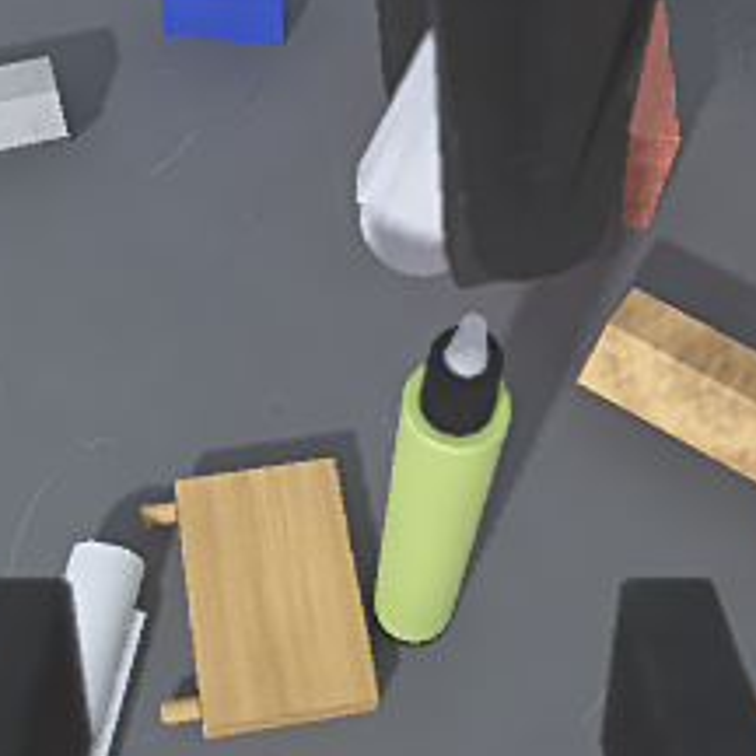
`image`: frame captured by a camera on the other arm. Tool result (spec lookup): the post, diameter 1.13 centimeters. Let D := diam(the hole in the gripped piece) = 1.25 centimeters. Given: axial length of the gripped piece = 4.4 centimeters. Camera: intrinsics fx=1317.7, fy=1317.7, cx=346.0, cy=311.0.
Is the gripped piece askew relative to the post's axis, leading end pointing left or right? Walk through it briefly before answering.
Leading end at x=416, y=221
10 mm back along its center line: x=438, y=190
If it were straight, that would be at x=423, y=172
The difference has a component of 18.1 px right
At about 8.51 px/mm, that's 18.1 / 8.51 = 2.1 mm
Its top leans asin(2.1 / 10) = 12° that way, so its leading end points left
Final answer: left
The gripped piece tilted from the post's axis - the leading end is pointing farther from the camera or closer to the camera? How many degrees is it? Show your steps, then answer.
Leading end at x=416, y=221
10 mm back along its center line: x=438, y=190
If it were straight, that would be at x=423, y=172
The difference has a component of 13.5 px closer to the camera
At about 6.77 px/mm, that's 13.5 / 6.77 = 2.0 mm
Its top leans asin(2.0 / 10) = 12° that way, so its leading end points farther from the camera
Final answer: 12 deg farther
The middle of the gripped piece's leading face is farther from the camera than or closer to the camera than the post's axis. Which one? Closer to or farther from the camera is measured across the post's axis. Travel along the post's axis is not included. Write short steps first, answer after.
Leading end at x=416, y=221, post at x=473, y=324
Gap along the axis ≈ 12.7 mm
Pushed straight on, it lands at x=409, y=277
Its miss has a component of 36.0 px farther from the camera
Scale that way ≈ 6.42 px/mm
Offset = 36.0 / 6.42 = 5.6 mm
Final answer: farther
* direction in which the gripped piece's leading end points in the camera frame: [-0.20, 0.30, 0.93]
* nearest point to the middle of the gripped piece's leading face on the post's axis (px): x=485, y=270
